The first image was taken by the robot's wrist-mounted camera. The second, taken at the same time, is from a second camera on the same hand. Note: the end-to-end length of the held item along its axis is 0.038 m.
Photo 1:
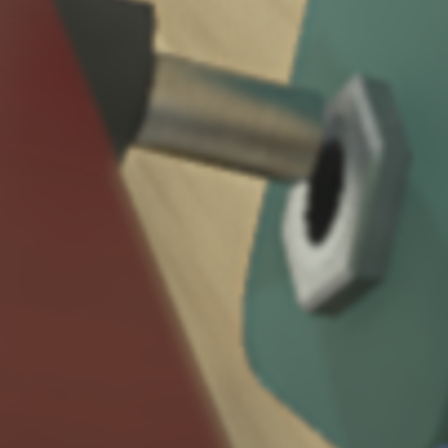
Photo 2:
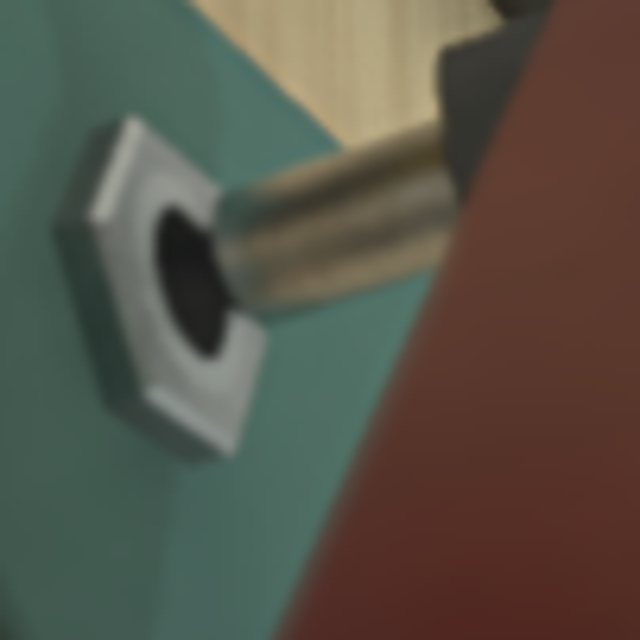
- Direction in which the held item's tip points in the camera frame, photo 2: [-0.94, 0.33, 0.11]
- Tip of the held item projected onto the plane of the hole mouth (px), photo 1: (325, 144)
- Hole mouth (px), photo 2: (190, 282)
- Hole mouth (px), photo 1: (325, 192)
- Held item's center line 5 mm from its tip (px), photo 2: (344, 226)
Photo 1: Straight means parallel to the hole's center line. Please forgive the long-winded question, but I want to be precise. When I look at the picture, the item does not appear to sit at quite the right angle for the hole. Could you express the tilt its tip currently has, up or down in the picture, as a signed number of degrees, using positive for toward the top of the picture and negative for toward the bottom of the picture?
-2°
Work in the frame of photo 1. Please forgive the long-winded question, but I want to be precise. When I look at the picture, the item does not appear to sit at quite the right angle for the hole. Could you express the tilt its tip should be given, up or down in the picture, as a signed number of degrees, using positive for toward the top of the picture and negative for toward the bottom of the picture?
+2°
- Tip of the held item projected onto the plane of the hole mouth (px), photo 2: (218, 269)
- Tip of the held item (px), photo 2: (225, 267)
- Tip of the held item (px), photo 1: (320, 143)
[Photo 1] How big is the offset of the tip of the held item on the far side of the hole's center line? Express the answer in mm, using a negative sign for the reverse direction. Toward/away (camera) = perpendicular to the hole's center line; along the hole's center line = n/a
1.4
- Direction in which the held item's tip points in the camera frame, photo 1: [0.97, 0.25, 0.06]
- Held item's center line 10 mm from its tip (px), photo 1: (144, 98)
